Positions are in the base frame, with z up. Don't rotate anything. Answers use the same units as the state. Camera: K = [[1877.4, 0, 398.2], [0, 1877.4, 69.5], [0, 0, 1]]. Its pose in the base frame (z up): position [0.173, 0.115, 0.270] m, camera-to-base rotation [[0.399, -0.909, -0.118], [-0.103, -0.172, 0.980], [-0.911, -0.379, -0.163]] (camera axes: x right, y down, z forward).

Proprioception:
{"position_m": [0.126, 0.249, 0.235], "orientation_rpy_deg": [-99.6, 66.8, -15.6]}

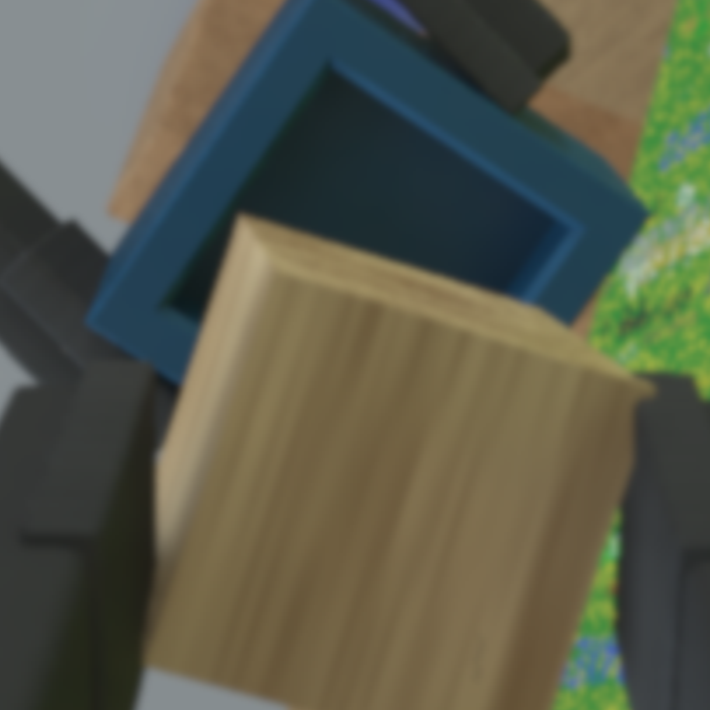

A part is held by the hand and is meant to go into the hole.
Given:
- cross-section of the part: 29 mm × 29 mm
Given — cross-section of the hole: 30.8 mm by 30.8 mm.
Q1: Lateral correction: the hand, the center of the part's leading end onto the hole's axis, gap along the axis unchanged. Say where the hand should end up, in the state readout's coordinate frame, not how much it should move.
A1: [0.134, 0.249, 0.234]
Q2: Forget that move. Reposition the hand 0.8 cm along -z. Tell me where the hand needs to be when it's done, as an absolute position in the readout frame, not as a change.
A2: [0.126, 0.249, 0.227]
